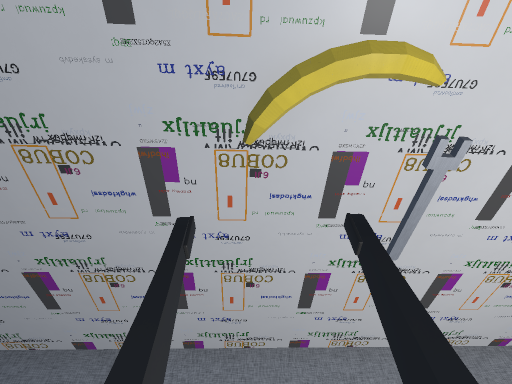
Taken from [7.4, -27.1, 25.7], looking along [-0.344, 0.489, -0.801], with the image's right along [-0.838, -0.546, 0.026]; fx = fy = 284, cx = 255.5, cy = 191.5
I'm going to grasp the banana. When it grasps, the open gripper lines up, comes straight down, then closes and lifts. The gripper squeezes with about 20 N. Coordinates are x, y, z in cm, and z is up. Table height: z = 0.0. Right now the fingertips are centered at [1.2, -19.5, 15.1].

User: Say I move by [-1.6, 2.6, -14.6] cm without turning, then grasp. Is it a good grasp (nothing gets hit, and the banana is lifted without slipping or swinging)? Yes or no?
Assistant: No

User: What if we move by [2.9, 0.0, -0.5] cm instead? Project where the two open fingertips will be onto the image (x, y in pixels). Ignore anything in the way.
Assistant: [141, 192] and [299, 189]

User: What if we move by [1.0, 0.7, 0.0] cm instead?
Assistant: [171, 222] and [321, 219]
